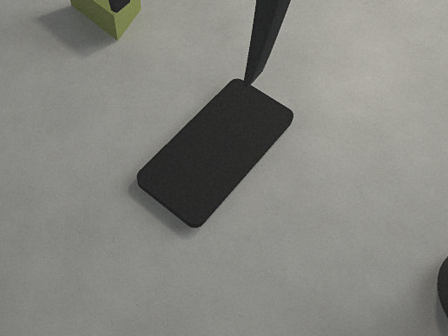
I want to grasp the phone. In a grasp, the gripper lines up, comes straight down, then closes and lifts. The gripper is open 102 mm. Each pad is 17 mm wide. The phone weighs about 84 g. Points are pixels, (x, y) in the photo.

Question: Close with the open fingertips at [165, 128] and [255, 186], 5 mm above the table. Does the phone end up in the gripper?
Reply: Yes.
